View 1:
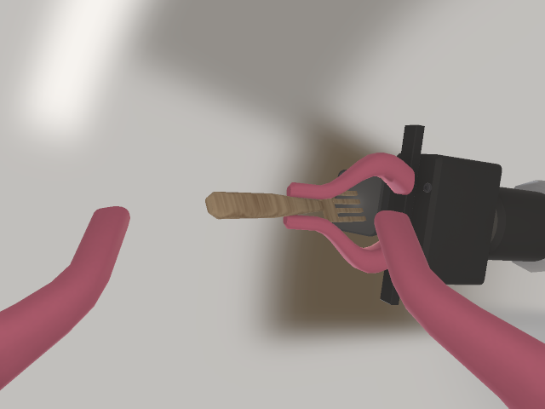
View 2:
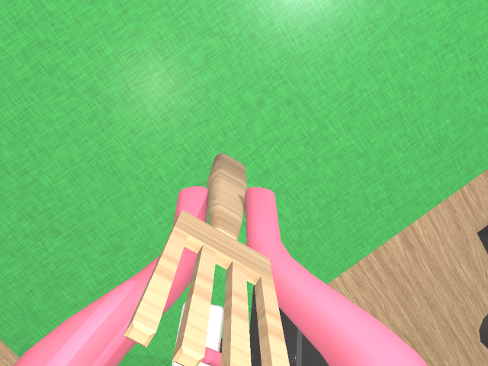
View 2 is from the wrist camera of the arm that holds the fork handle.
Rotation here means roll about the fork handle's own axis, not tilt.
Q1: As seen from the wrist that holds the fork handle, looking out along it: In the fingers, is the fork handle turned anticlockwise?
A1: No
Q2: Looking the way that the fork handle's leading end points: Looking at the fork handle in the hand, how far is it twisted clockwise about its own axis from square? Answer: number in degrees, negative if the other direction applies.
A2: 30
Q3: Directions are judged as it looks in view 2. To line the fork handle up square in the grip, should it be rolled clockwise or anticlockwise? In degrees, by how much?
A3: Anticlockwise, 30°
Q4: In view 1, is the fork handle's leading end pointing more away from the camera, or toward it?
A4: Toward
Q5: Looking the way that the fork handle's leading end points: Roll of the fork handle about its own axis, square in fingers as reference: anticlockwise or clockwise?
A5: Clockwise
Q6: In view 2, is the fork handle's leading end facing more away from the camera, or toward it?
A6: Away
